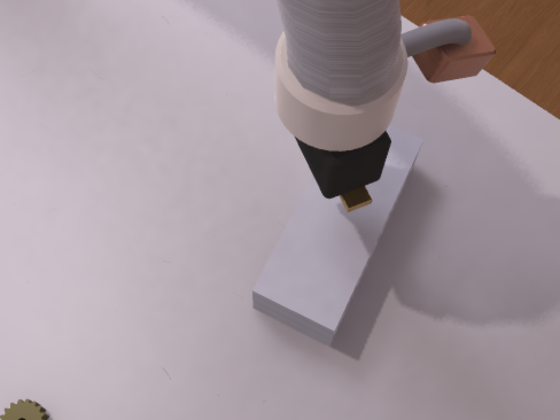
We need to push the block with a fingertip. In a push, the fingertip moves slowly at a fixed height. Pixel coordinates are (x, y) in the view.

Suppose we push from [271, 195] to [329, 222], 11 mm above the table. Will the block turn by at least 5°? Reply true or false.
false
